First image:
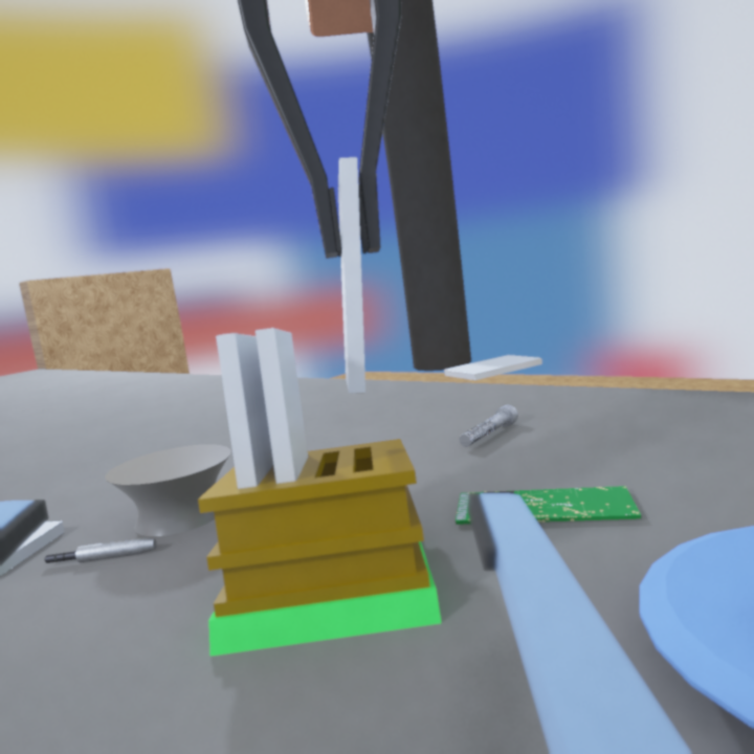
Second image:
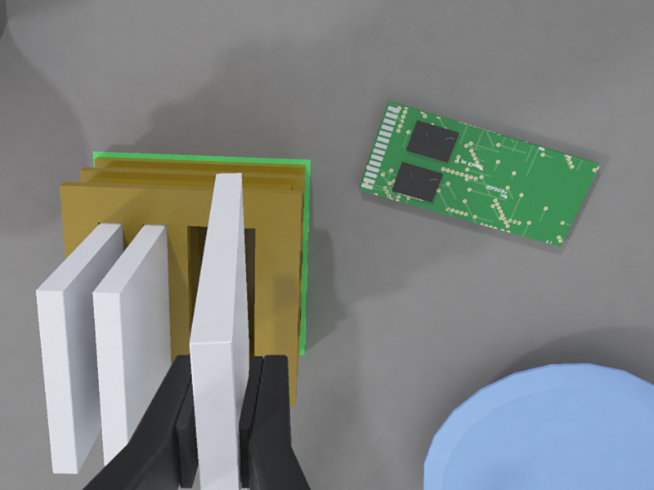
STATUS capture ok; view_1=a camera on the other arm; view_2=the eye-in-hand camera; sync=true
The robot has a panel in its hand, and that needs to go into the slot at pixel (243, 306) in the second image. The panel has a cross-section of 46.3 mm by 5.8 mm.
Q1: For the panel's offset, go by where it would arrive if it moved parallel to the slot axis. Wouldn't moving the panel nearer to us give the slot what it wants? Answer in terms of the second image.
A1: No
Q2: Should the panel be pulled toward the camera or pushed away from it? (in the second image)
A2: pushed
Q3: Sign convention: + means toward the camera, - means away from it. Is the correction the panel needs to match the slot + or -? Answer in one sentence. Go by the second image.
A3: The correction is -.
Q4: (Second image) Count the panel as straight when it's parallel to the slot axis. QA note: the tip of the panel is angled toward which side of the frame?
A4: Left
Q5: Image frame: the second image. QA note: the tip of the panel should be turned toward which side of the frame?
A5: Right
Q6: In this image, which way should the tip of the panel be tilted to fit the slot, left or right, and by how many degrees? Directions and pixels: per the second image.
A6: Right, 6 degrees
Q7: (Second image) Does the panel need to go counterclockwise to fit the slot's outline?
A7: No
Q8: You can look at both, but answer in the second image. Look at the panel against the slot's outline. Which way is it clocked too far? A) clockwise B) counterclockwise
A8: B
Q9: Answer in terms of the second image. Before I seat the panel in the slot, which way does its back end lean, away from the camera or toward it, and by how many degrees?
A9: Away from the camera, by 2 degrees.
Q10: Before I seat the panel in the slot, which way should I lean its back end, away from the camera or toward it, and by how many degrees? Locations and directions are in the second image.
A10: Toward the camera, by 2 degrees.
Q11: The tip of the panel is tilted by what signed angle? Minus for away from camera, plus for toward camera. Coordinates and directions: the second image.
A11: +2°
